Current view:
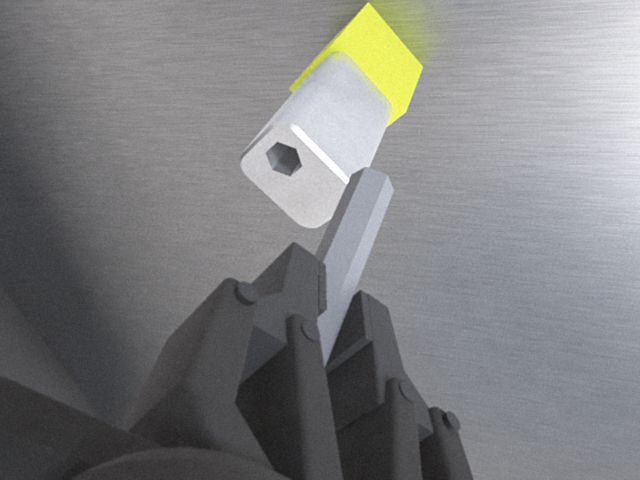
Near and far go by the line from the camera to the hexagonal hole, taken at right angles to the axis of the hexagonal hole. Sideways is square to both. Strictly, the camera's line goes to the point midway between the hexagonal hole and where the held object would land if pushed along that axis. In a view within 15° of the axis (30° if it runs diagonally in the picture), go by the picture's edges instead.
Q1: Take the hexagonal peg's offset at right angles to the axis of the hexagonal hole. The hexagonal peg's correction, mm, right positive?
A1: -29 mm
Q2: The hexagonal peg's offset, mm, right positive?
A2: 29 mm
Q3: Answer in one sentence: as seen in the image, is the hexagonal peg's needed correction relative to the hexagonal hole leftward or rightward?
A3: Its needed correction is leftward.
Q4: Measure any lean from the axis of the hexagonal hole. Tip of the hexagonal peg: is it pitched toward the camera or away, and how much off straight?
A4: Toward, 19°
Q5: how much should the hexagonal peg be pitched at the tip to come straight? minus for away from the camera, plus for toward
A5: -19°
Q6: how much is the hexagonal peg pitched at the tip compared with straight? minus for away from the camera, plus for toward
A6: +19°
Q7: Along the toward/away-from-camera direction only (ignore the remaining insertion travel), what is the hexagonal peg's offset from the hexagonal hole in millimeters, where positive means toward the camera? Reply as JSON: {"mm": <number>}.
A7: {"mm": 22}
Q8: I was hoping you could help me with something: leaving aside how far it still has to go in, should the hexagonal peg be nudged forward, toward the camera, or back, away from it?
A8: back
